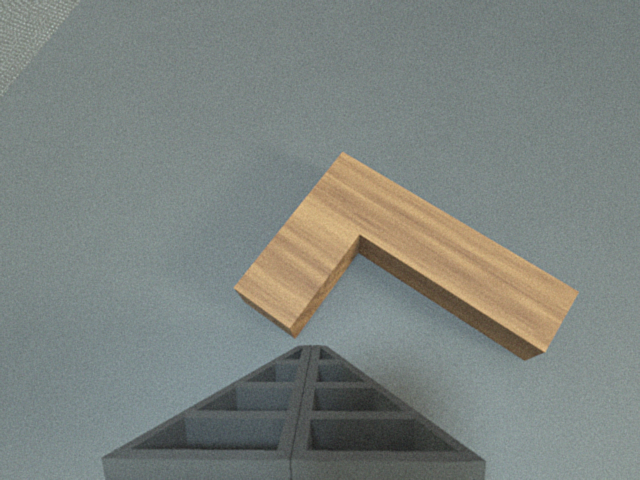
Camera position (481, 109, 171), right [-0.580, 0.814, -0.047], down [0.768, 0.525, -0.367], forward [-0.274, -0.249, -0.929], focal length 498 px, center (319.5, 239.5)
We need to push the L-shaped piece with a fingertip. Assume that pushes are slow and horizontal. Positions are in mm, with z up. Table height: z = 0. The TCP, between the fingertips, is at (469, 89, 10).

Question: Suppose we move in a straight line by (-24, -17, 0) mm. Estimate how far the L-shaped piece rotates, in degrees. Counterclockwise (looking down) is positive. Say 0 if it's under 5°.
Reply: -17

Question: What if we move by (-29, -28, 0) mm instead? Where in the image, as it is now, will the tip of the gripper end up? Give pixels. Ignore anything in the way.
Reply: (297, 247)

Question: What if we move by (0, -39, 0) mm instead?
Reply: (218, 296)

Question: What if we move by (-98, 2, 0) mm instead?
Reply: (472, 148)
